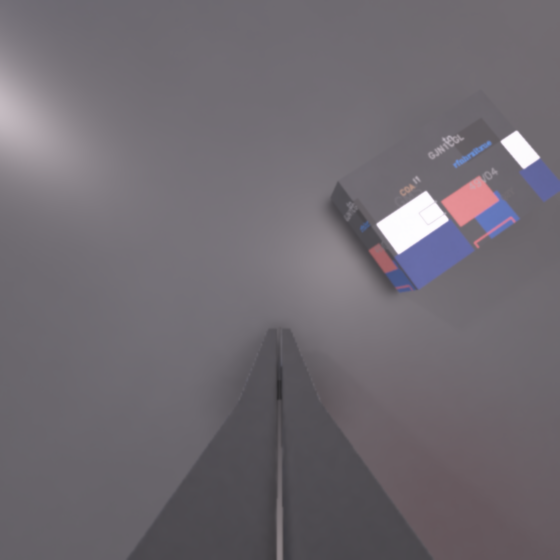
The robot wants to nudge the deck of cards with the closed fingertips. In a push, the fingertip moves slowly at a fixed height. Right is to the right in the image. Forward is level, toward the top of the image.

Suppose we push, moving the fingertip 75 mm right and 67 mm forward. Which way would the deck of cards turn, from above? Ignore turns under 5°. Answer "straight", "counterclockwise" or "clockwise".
straight

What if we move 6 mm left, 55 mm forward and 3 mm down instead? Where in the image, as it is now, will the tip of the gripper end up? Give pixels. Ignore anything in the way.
(268, 229)

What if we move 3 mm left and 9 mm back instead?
(272, 356)

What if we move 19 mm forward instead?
(279, 298)

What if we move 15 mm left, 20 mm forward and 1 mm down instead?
(249, 295)
